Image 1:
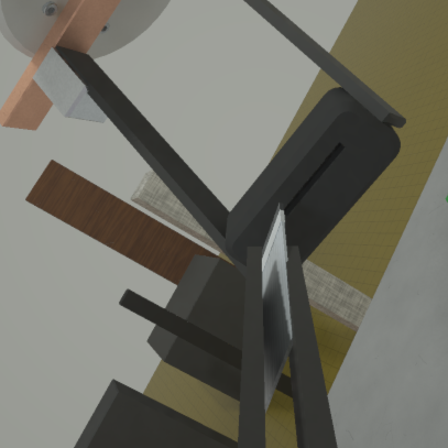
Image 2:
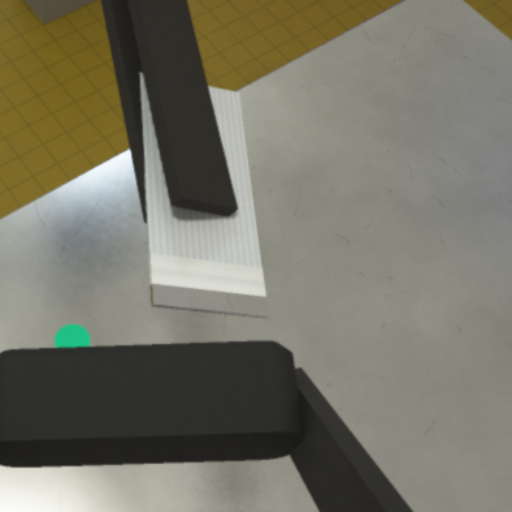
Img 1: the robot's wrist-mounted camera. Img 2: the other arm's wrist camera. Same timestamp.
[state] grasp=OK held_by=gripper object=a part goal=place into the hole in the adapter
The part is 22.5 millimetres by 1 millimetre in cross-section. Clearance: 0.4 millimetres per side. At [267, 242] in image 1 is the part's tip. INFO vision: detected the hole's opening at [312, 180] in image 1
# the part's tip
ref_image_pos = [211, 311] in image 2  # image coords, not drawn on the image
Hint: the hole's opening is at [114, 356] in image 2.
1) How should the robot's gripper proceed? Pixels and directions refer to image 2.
Turn the part 19.3 deg clockwise, as seen from its rear end. Shift the part 17.6 mm left. Then slide it straight in.

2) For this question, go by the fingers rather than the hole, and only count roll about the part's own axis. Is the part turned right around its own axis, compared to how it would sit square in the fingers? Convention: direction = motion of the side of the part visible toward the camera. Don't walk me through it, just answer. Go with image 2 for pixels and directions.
No
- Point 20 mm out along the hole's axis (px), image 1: [320, 216]
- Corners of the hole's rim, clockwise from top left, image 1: [339, 143], [345, 147], [286, 216], [281, 213]
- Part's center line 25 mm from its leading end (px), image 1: [268, 300]
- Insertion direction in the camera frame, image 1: [0.00, -0.35, 0.94]
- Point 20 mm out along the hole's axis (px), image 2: [111, 255]
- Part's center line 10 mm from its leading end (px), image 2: [206, 261]
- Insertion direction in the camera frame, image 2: [0.03, 0.90, -0.44]
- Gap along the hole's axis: 7.5 mm
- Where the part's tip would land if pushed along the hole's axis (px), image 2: [215, 351]
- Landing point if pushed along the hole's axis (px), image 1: [266, 229]
